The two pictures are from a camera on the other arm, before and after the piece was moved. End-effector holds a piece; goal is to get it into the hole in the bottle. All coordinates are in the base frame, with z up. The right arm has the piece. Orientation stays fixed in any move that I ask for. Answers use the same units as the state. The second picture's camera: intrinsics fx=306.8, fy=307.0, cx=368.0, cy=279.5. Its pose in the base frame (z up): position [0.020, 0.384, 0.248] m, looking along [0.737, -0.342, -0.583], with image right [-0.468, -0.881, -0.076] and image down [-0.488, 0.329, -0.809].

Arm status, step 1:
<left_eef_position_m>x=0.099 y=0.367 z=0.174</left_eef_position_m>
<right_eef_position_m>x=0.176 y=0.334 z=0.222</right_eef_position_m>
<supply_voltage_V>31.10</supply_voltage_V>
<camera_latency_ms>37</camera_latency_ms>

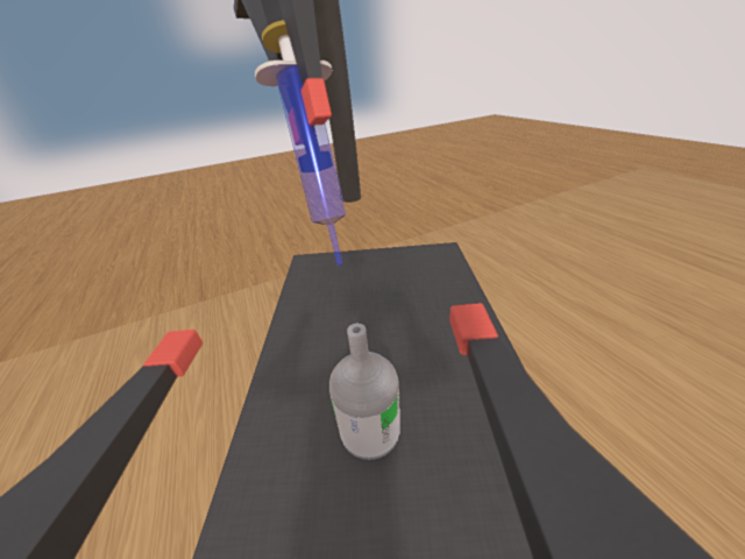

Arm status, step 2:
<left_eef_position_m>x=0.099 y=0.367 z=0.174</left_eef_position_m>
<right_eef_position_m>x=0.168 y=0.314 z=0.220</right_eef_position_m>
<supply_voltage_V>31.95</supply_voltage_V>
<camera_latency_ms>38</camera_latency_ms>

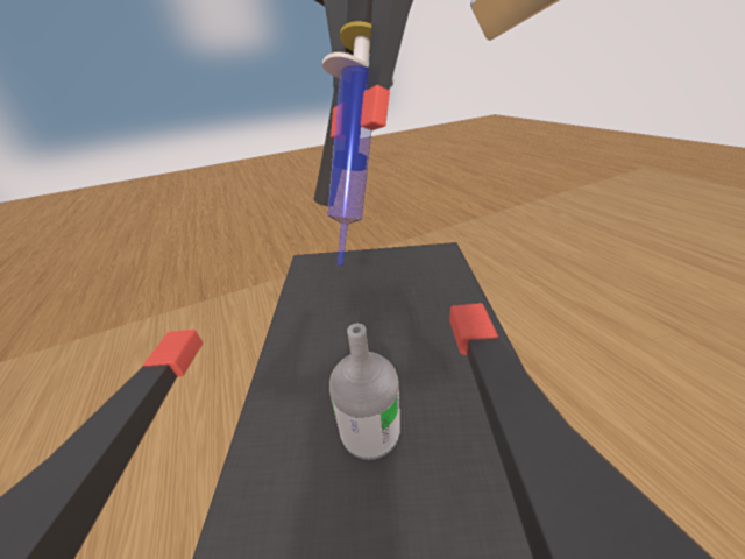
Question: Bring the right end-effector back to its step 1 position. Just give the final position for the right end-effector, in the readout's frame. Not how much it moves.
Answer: x=0.176 y=0.334 z=0.222
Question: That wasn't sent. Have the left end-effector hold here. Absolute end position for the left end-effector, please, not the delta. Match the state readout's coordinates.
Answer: x=0.099 y=0.367 z=0.174
